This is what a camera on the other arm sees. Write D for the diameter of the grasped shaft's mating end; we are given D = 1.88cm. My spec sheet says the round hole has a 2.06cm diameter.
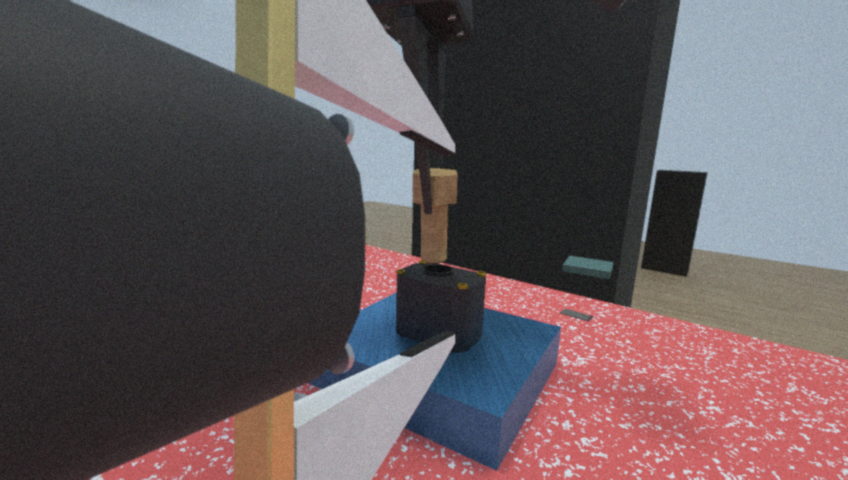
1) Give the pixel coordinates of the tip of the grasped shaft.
(433, 260)
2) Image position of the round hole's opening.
(438, 268)
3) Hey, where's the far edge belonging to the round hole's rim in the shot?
(438, 264)
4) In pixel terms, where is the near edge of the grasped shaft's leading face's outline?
(433, 264)
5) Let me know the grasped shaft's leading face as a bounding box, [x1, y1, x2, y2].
[423, 256, 443, 264]
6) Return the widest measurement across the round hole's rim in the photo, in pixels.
28 px
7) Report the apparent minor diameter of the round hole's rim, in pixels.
8 px
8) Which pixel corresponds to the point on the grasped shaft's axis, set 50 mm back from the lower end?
(434, 193)
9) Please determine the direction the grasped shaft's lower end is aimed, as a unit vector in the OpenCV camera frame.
[-0.01, 0.95, 0.33]
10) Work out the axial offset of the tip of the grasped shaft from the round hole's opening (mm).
5.9 mm
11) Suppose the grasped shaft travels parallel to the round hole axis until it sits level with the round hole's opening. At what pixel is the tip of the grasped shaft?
(433, 267)
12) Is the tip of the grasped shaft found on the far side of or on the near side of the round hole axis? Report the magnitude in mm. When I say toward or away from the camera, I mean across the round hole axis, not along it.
Hard to tell from this view: somewhere between 1.0 mm to the near side and 10.0 mm to the far side. I'd look again from closer, or from another side.
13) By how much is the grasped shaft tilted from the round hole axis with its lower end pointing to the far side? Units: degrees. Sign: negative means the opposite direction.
+6
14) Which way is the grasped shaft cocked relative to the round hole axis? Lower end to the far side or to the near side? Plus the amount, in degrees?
Far side, 6 degrees
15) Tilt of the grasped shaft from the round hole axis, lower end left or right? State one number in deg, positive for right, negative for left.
+1
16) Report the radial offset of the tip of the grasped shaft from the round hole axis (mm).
3.8 mm
